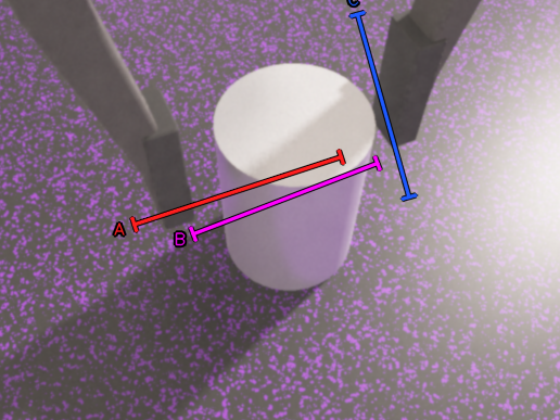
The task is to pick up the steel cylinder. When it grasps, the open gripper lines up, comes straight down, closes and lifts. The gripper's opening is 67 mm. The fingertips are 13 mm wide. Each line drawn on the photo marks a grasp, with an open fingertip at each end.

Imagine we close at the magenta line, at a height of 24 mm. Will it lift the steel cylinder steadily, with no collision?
Yes.
